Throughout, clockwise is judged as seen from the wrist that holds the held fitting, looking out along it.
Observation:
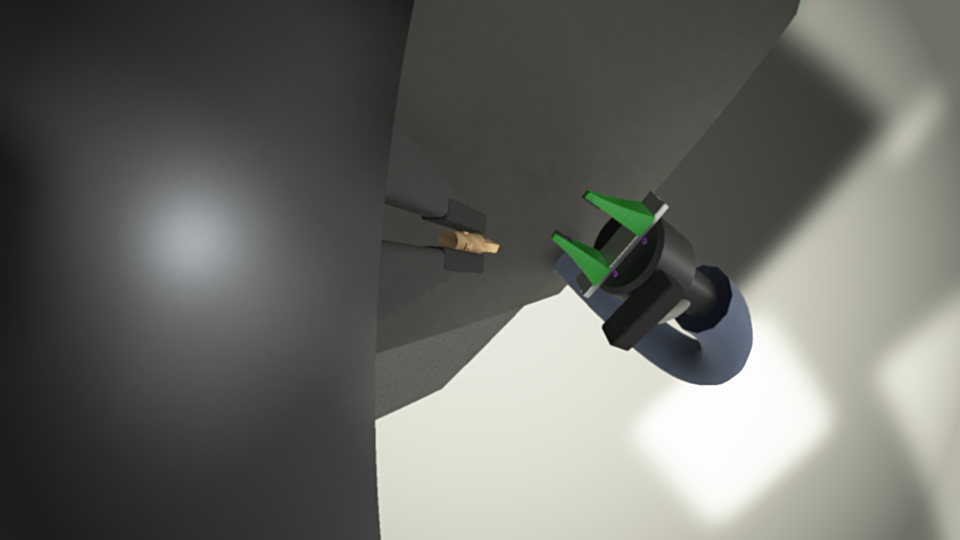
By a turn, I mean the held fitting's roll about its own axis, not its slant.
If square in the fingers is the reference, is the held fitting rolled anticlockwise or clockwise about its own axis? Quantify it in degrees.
22.8 degrees clockwise
